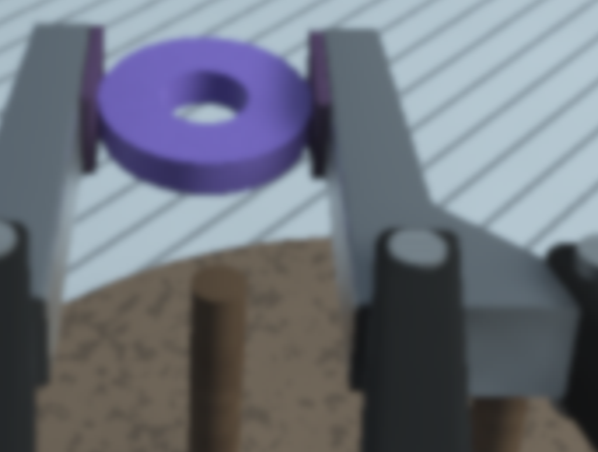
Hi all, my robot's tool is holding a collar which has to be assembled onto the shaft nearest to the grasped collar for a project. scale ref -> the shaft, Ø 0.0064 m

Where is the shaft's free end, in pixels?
(219, 282)

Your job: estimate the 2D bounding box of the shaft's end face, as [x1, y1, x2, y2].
[190, 264, 247, 301]

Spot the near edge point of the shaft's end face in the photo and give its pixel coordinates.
(218, 301)

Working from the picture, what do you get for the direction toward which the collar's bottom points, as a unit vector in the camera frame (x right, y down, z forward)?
[-0.03, 0.82, 0.57]

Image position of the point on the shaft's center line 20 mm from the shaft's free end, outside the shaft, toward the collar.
(223, 135)

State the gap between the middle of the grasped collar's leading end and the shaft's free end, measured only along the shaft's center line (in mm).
23 mm

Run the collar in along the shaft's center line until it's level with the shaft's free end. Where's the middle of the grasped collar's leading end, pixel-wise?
(200, 304)

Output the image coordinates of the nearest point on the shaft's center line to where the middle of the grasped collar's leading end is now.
(224, 110)

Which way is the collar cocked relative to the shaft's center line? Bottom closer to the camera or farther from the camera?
Farther

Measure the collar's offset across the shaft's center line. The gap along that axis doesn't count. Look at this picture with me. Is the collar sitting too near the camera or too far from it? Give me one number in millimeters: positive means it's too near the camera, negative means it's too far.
+4 mm

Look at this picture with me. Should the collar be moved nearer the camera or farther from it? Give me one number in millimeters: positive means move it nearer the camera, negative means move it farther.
-4 mm

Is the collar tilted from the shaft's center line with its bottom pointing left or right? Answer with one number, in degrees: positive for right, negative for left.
-0.6

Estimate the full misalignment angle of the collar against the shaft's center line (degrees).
3.5°
